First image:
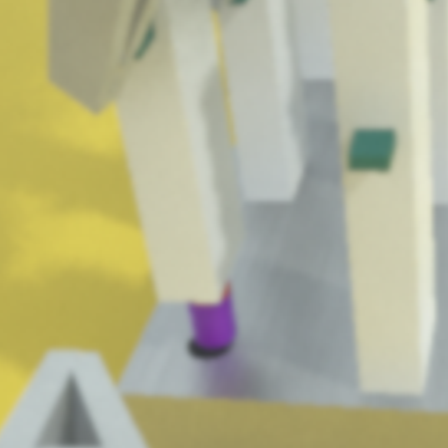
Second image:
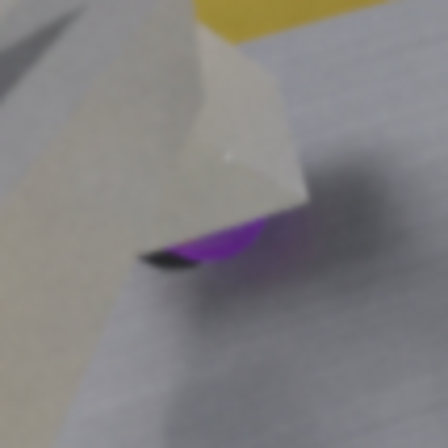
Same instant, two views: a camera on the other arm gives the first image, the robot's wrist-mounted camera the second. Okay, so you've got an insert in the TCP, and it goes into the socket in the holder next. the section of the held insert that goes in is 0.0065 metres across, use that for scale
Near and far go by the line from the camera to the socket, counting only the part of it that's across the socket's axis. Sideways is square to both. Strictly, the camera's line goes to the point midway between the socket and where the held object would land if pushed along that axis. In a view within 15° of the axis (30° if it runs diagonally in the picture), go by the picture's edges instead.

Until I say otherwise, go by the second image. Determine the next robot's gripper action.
Move the insert 1 mm toward the bottom of the picture and 2 mm away from the viewer. Then push it straight in.
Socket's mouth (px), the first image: (209, 344)
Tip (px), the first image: (215, 334)
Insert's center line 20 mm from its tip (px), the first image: (194, 216)
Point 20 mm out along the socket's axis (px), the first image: (187, 226)
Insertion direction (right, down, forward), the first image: [0.08, 0.79, 0.61]
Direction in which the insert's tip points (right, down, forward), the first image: [0.08, 0.79, 0.61]
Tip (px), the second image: (216, 212)
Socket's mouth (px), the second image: (179, 219)
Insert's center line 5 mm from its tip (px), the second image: (190, 200)
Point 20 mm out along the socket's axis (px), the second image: (59, 166)
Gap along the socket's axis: 0 mm
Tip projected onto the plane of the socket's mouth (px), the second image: (217, 213)
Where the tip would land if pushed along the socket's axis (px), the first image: (216, 335)
